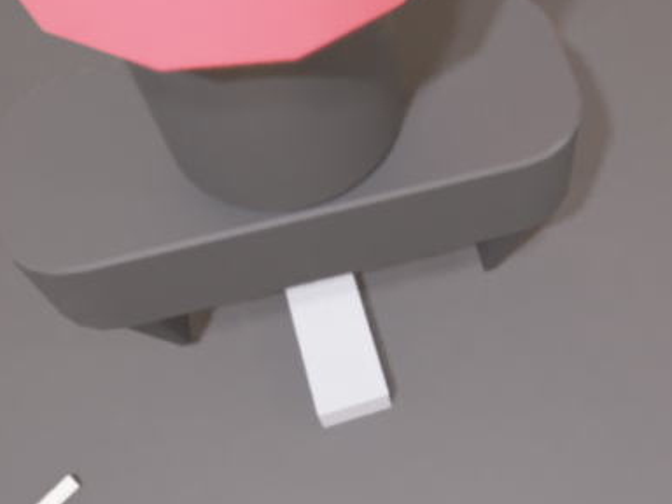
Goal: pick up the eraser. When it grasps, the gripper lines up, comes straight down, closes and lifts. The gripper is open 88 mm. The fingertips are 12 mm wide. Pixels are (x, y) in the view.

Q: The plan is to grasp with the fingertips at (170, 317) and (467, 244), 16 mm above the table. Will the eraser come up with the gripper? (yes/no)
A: no
